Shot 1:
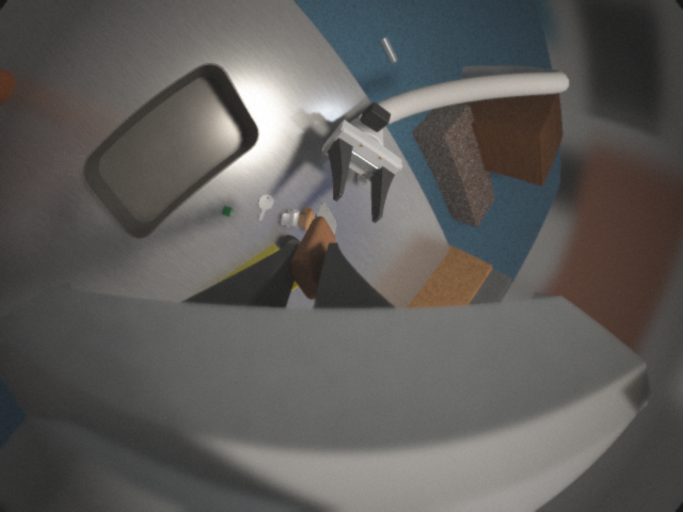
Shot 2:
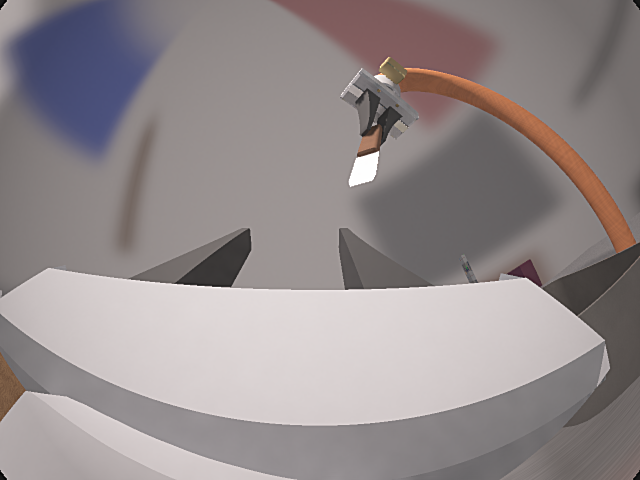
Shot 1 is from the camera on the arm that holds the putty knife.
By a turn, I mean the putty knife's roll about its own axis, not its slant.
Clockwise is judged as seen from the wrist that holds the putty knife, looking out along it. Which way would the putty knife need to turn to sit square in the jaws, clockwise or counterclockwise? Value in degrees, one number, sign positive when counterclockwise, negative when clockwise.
-29
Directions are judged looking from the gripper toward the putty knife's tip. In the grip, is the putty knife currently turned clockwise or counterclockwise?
counterclockwise
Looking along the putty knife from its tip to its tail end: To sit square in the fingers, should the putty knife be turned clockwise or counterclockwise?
counterclockwise
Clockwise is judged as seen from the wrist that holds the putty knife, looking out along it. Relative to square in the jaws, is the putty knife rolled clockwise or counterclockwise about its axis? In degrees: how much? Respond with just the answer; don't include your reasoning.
29° counterclockwise
